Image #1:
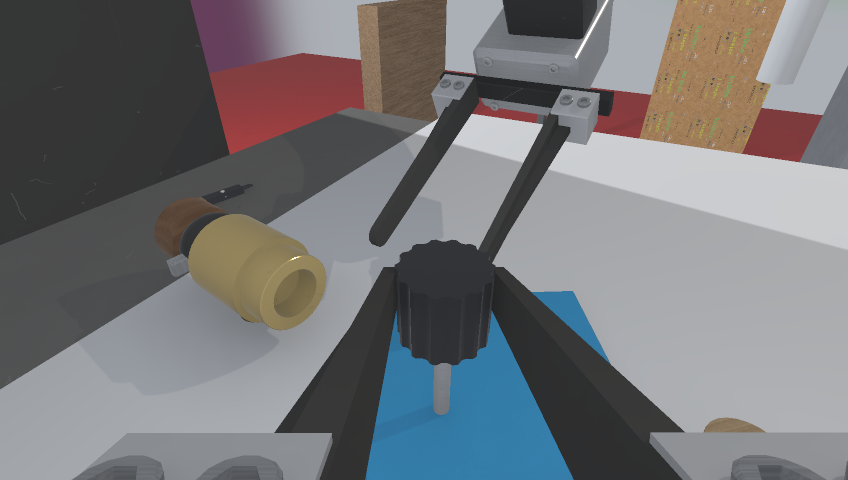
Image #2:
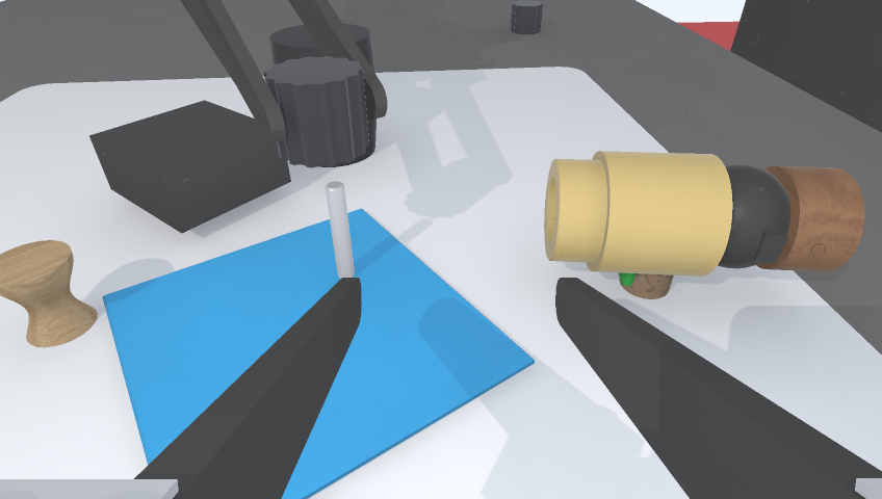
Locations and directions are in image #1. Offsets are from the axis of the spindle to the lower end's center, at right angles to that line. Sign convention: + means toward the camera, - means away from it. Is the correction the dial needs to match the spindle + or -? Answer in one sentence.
The correction is -.
